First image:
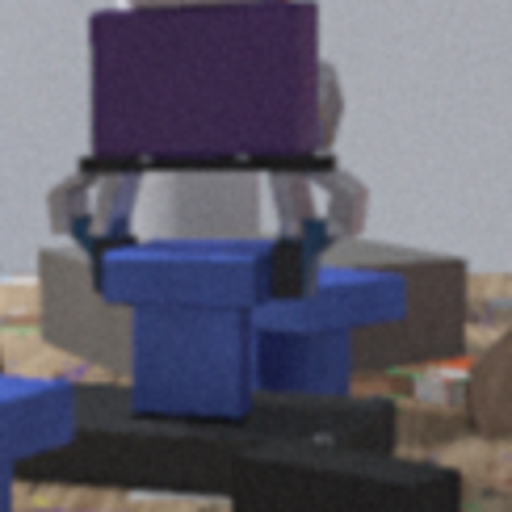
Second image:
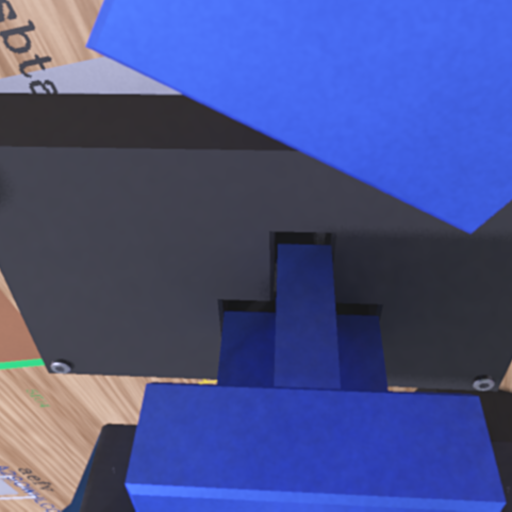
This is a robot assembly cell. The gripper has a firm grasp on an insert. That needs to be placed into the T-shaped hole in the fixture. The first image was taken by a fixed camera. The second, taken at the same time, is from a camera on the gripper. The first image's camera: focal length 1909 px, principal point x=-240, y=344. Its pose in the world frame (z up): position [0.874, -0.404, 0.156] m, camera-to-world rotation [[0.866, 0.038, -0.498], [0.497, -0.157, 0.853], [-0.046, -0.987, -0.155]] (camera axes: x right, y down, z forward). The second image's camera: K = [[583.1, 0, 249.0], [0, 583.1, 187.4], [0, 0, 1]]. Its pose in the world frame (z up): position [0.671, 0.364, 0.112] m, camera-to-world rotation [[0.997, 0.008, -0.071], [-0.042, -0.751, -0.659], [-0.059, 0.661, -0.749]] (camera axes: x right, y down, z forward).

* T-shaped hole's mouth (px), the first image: x=201, y=411
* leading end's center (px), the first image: x=202, y=406
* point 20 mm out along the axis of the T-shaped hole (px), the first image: x=201, y=355
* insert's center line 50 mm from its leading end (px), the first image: x=201, y=266
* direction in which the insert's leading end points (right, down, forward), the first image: [0.04, 0.99, 0.15]
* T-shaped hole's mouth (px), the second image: x=300, y=290
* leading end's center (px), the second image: x=301, y=295
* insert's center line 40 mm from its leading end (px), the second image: x=303, y=462
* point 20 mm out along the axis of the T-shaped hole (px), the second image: x=300, y=363
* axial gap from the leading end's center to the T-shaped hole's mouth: 1.7 mm
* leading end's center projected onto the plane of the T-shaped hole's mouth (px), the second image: x=301, y=290
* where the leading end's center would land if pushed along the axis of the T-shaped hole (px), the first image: x=202, y=411

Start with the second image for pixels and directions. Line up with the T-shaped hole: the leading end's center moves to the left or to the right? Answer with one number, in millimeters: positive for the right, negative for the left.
-0.4
